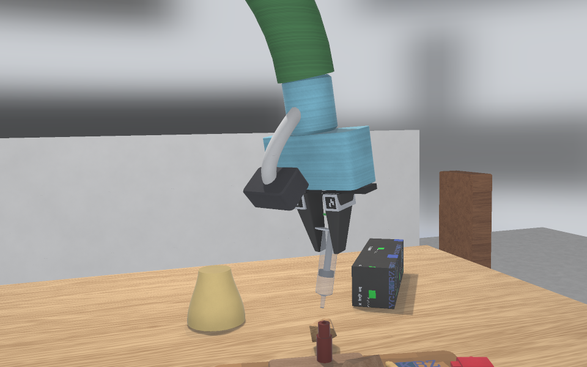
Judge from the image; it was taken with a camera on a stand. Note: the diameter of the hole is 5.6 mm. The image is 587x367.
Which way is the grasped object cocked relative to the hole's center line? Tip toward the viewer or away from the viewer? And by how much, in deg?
Toward, 5 degrees
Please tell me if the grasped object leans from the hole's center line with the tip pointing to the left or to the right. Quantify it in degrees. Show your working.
Tip at (322, 307)
50 mm back along its center line: (327, 260)
If it were straight, that would be at (321, 260)
The difference has a component of 6.6 px to the right
At about 0.96 px/mm, that's 6.6 / 0.96 = 6.9 mm
Its tail end leans asin(6.9 / 50) = 8° that way, so its tip points to the left
Answer: Left, 8 degrees
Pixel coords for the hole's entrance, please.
(323, 322)
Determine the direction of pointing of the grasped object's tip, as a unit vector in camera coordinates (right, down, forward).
[-0.12, 0.99, 0.01]
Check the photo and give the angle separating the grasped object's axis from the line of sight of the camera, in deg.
76 degrees
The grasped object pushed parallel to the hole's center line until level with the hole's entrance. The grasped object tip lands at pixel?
(322, 318)
